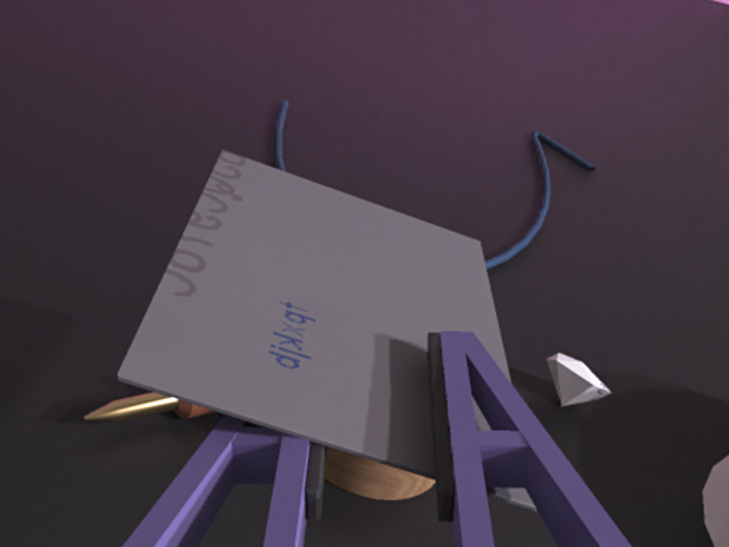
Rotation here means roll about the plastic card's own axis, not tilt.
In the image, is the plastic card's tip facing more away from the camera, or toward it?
away

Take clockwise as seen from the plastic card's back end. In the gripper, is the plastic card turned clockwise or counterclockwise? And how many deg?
20° clockwise
